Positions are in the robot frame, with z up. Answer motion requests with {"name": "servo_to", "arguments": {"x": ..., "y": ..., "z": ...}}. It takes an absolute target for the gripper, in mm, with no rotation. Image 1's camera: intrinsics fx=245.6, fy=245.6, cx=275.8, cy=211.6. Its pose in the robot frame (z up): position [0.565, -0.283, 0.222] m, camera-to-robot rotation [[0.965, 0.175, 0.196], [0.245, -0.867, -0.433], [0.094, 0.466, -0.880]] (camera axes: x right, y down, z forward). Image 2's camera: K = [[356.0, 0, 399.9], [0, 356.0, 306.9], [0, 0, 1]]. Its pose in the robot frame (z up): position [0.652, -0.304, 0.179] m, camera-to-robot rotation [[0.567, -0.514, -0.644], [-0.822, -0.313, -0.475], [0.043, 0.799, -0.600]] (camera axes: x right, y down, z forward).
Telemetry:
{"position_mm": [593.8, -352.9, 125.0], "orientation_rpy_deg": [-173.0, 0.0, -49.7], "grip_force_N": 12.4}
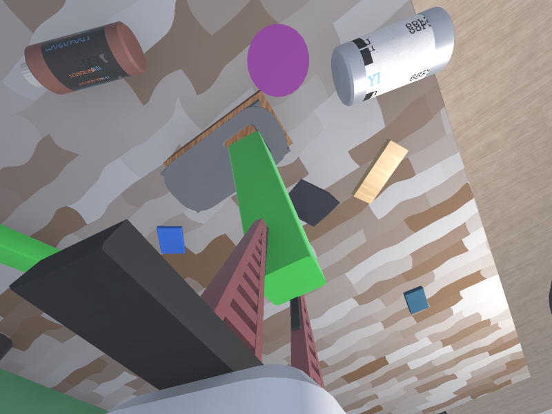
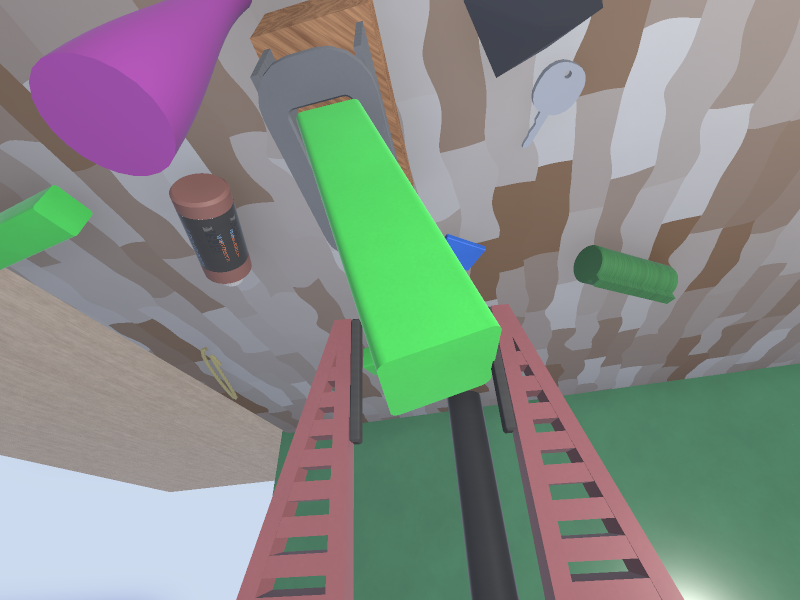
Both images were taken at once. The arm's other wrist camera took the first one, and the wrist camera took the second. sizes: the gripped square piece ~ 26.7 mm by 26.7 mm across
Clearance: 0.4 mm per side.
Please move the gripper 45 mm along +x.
{"name": "servo_to", "arguments": {"x": 638.8, "y": -352.9, "z": 125.0}}
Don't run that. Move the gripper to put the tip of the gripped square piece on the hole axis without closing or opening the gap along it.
{"name": "servo_to", "arguments": {"x": 590.8, "y": -351.8, "z": 125.0}}
